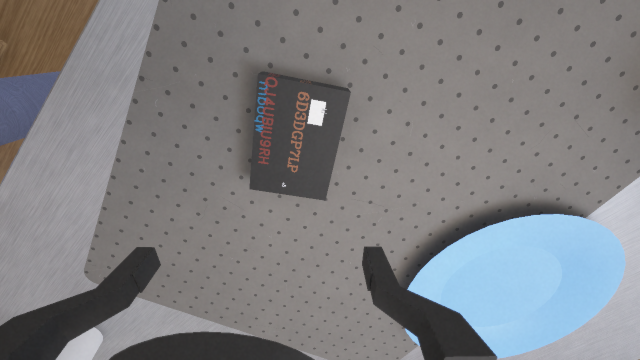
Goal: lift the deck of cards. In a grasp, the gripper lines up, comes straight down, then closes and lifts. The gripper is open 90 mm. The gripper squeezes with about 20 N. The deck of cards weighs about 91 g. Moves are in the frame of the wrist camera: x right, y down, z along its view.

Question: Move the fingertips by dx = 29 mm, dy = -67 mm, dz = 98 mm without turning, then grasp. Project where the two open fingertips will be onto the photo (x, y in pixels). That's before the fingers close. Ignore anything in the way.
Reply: (268, 138) and (379, 139)

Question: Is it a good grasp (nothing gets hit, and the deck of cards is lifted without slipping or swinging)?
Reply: No

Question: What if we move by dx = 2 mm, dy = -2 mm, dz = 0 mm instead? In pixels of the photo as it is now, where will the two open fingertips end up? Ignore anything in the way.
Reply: (161, 251) and (366, 250)

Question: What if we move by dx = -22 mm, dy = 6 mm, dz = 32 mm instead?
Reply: (154, 250) and (315, 249)

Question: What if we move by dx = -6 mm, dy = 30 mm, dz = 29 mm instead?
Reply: (180, 296) and (344, 294)

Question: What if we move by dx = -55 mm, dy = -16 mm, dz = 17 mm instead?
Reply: (70, 213) and (250, 213)
